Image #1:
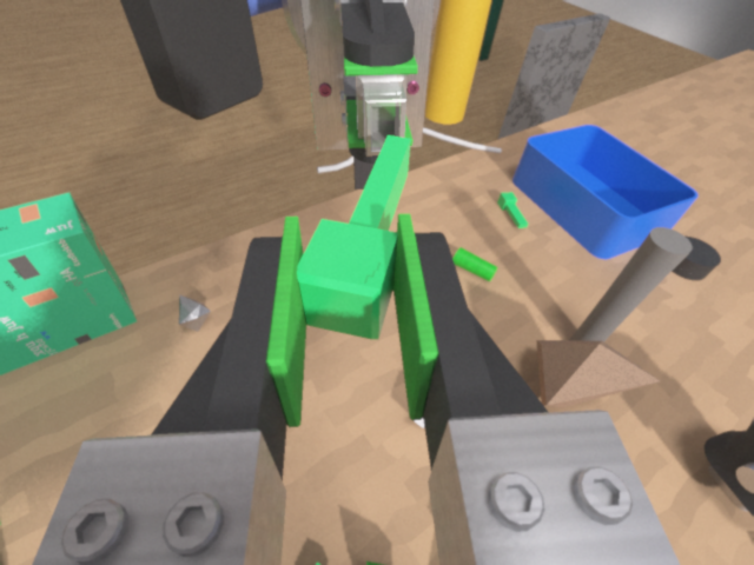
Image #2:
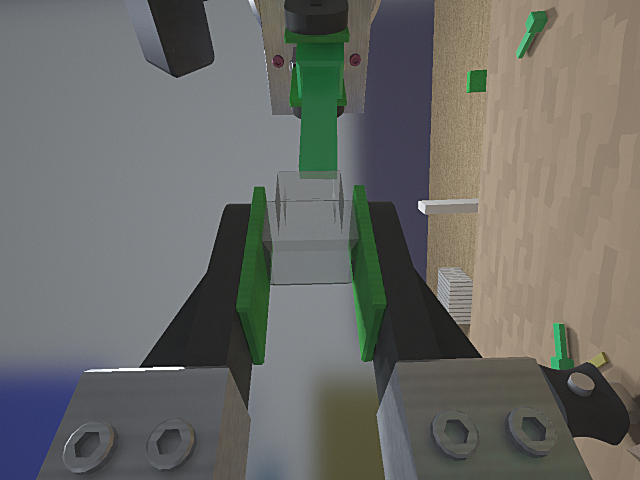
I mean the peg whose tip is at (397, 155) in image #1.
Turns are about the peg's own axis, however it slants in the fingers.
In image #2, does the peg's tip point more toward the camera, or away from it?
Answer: toward
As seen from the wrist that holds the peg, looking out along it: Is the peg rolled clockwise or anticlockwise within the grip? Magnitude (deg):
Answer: 0°
